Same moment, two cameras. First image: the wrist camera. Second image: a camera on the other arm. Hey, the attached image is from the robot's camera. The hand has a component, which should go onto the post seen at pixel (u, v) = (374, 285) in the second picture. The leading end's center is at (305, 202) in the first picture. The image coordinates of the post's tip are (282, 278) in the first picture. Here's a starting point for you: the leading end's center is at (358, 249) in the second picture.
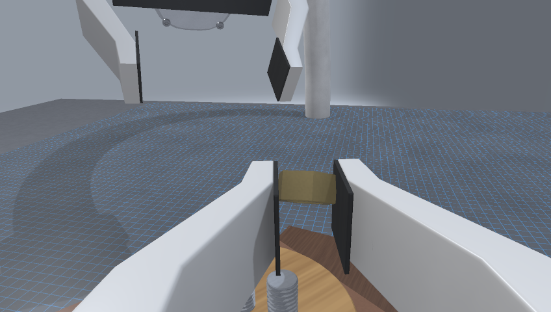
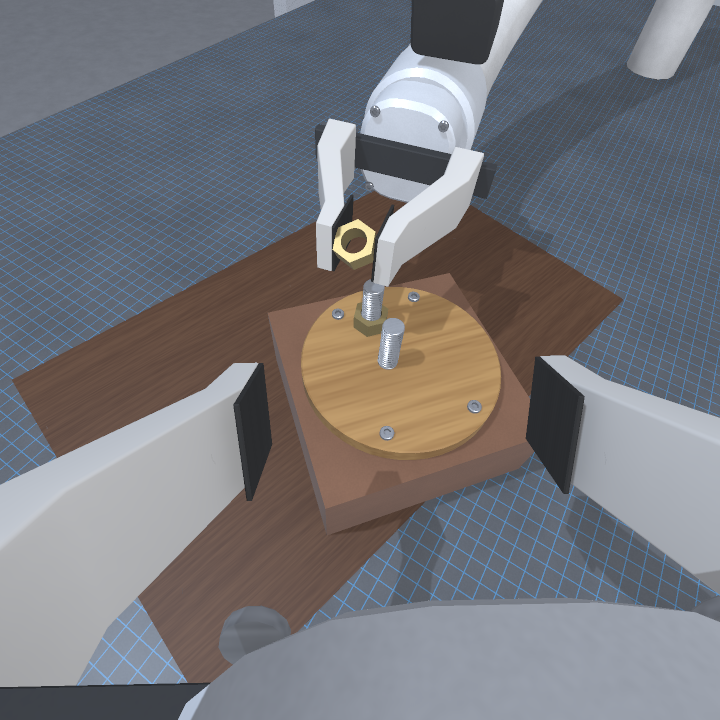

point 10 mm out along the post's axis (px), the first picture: (281, 250)
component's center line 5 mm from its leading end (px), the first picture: (306, 185)
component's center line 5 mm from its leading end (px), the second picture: (355, 244)
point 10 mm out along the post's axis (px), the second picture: (375, 270)
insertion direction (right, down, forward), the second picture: [-0.06, 0.58, 0.82]
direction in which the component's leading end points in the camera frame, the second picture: [0.19, 0.16, 0.97]
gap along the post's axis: 23.4 mm
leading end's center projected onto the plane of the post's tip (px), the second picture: (355, 288)
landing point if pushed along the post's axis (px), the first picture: (304, 268)
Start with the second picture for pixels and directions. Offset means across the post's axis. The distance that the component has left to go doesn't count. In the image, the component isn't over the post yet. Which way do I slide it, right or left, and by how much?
Right, 8.4 mm
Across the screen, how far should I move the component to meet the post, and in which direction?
8.4 mm to the right
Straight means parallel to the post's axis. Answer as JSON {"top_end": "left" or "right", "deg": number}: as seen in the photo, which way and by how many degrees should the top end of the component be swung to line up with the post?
{"top_end": "right", "deg": 12}
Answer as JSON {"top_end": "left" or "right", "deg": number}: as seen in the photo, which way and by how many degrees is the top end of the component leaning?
{"top_end": "left", "deg": 12}
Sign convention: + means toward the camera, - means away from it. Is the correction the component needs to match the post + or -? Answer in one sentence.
The correction is -.
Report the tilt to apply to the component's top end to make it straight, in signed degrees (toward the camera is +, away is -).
-27°
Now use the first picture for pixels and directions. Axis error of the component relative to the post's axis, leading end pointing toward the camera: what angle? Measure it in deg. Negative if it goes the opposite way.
29
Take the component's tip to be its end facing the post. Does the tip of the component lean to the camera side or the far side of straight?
It leans to the camera side, by 29°.
